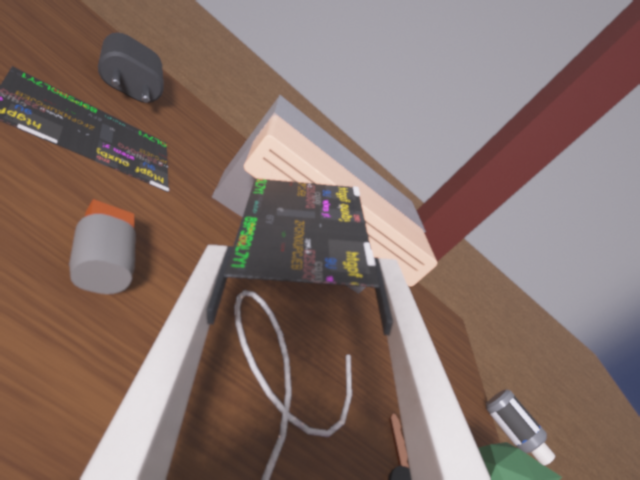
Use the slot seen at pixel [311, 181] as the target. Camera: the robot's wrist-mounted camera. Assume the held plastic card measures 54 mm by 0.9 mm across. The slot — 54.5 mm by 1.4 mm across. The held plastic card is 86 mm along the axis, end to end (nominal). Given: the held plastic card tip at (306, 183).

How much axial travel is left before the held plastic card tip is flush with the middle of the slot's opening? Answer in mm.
1.7 mm
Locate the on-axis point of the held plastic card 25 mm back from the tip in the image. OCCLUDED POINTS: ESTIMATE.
(305, 204)
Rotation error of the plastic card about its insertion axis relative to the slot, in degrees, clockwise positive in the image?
-33
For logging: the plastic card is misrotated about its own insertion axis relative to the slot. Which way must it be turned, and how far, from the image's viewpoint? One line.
clockwise 33 degrees
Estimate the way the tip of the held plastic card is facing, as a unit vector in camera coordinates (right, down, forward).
[-0.02, -0.52, 0.85]
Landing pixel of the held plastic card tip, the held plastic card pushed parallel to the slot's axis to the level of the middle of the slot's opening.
(306, 181)
